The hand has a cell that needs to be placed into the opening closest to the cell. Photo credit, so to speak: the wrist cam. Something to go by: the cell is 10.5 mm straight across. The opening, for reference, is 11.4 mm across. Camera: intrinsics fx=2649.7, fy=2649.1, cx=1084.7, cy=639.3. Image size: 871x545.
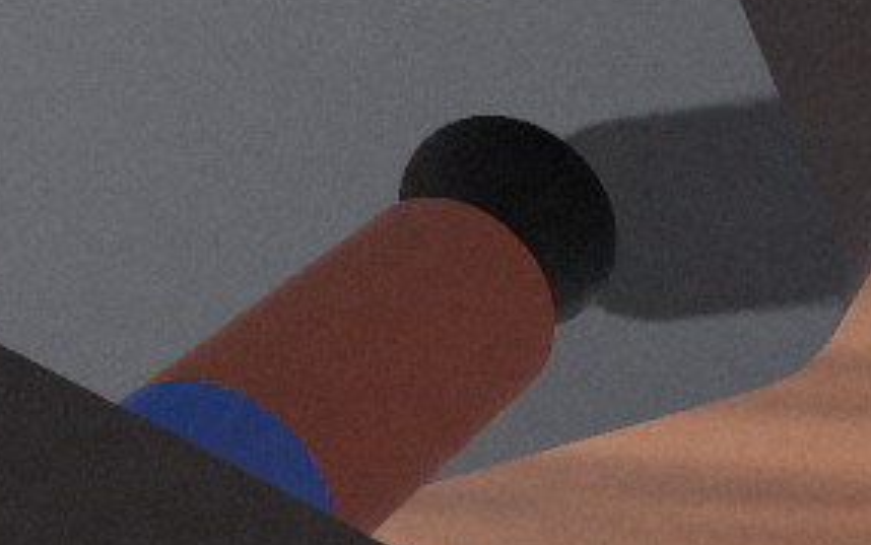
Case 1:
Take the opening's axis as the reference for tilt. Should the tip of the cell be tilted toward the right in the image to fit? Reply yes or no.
no
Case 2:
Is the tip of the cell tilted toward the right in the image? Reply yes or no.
yes
